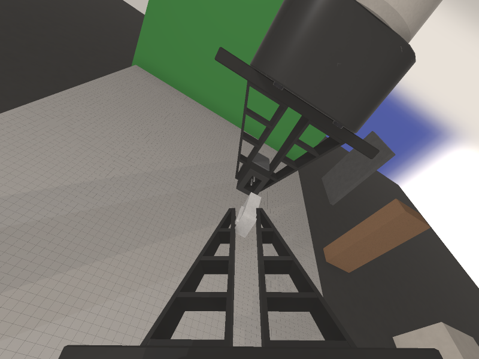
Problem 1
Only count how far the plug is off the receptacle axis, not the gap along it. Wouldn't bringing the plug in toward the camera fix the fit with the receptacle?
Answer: No
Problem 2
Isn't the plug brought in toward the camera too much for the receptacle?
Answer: Yes
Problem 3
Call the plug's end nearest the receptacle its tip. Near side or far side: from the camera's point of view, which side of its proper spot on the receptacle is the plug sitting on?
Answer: Near side
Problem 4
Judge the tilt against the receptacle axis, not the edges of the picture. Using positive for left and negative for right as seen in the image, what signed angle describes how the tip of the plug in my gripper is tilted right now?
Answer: -7°
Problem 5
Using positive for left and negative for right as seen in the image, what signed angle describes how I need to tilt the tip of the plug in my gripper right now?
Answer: 7°
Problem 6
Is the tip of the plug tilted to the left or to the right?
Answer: The tip is tilted to the right.
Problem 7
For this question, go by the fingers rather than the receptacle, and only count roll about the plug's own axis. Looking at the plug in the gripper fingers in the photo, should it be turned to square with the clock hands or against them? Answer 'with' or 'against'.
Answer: against
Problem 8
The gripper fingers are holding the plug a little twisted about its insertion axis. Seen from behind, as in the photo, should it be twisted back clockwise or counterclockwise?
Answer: Counterclockwise
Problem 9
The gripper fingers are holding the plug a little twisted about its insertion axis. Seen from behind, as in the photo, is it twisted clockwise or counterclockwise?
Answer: Clockwise
